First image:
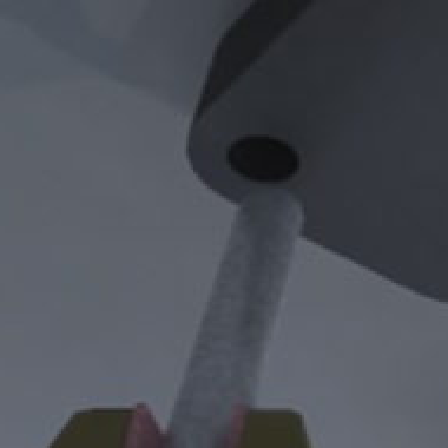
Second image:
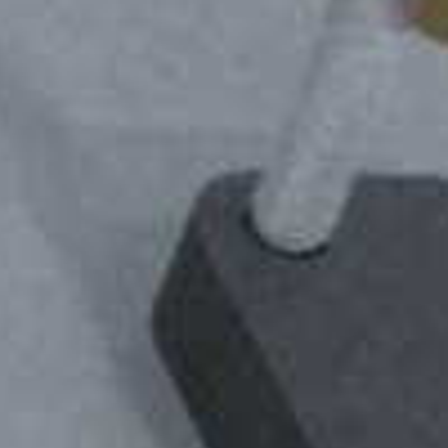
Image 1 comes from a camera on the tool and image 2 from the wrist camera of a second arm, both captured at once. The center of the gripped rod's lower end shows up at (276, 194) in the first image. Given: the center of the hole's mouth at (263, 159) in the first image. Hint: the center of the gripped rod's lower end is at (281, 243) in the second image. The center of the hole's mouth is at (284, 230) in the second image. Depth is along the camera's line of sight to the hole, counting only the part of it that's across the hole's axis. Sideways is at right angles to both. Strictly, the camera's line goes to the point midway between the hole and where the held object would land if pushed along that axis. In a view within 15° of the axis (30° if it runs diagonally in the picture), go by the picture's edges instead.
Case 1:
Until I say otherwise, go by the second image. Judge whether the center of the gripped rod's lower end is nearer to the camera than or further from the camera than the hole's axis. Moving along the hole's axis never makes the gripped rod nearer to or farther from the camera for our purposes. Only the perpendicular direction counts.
nearer
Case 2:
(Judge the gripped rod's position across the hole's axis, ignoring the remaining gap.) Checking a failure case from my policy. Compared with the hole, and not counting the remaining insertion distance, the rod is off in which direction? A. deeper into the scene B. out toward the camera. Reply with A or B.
B
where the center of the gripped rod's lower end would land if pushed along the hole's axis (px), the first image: (278, 183)
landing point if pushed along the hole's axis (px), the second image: (275, 255)
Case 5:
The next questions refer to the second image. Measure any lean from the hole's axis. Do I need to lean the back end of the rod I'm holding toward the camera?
Yes.
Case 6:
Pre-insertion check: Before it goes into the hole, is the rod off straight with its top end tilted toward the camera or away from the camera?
Its top end is tilted 3° away from the camera.
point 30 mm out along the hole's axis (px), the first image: (206, 403)
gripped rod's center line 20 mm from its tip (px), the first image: (234, 342)
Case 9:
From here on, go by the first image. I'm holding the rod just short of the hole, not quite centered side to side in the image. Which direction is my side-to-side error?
Rightward.
